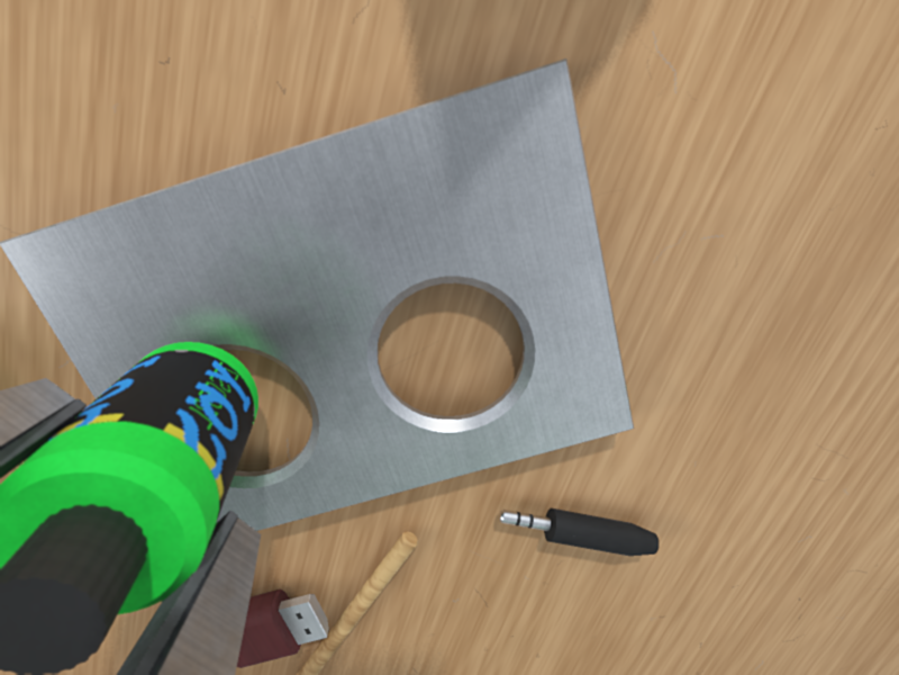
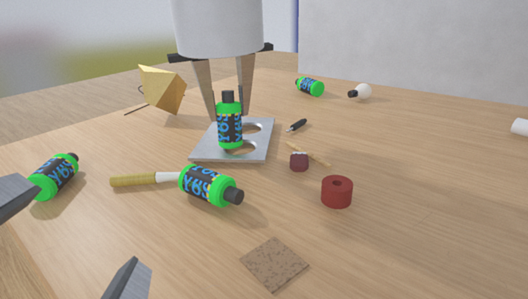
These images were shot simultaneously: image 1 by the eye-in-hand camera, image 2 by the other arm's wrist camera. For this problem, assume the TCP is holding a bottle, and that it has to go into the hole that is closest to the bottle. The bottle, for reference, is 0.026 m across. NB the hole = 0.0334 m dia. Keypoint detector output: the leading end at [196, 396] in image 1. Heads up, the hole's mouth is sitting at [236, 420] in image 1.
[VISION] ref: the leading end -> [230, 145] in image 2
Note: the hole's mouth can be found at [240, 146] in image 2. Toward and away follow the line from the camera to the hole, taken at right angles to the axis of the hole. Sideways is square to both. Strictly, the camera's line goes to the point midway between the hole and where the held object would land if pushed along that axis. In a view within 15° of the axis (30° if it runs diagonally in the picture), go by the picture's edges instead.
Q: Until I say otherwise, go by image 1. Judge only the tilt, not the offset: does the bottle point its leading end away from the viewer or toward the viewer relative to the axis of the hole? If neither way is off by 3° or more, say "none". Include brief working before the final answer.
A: If it were straight, the bottle would be seen about 36° from end-on
It's seen about 28° from end-on
Its back end leans 36 - 28 = 8° toward the viewer, so its leading end points away from the viewer
Answer: Away

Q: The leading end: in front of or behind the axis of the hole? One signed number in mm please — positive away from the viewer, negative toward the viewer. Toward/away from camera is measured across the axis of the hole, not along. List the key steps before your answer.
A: Image 1: leading end at [196, 396], hole at [236, 420]
Image 2: leading end at [230, 145], hole at [240, 146]
Let g be the gap along the axis, d the offset away from image 1's camera, and s the offset to the right in image 1
s ≈ -9.9 mm
In image 1 it looks -0.1 mm out along the axis: 0.58 g + 0.81 d + 0.06 s = -0.1
In image 2 it looks 2.0 mm out along the axis: 0.89 g - 0.43 d + 0.14 s = 2.0
Solving: g = 3.0 mm, d = -1.6 mm
Answer: -1.6

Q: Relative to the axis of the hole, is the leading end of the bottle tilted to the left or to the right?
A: Left
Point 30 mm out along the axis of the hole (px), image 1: [173, 508]
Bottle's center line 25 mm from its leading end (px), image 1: [154, 456]
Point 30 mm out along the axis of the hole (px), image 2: [237, 121]
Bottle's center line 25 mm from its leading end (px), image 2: [229, 123]
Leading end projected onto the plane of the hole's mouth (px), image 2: [231, 148]
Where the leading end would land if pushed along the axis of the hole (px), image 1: [202, 389]

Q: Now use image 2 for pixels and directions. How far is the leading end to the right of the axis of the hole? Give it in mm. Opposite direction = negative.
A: -10.0
